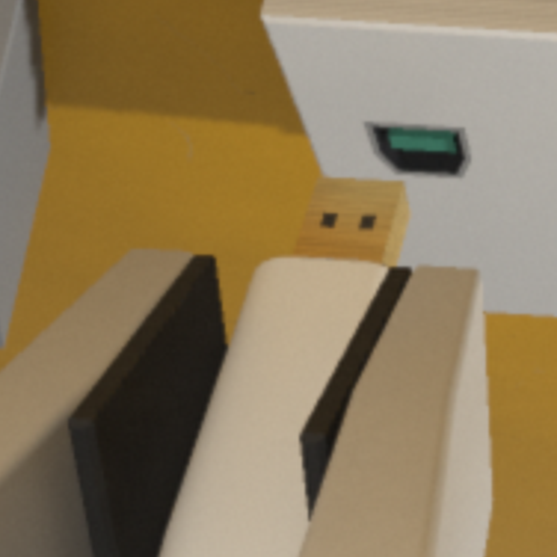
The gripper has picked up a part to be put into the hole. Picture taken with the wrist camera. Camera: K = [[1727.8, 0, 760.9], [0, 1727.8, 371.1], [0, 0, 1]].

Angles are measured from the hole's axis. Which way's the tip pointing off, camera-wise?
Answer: Away from the camera.
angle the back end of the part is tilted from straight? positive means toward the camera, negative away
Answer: +12°
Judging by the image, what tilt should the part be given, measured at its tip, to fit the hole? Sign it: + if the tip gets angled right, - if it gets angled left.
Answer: -4°
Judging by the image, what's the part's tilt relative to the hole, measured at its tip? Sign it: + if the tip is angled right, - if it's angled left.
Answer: 4°
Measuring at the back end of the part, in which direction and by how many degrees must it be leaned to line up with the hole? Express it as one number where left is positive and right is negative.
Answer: -4°
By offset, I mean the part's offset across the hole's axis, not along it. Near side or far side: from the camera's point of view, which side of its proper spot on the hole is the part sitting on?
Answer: Near side
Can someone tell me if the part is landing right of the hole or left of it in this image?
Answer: It's landing left of it.
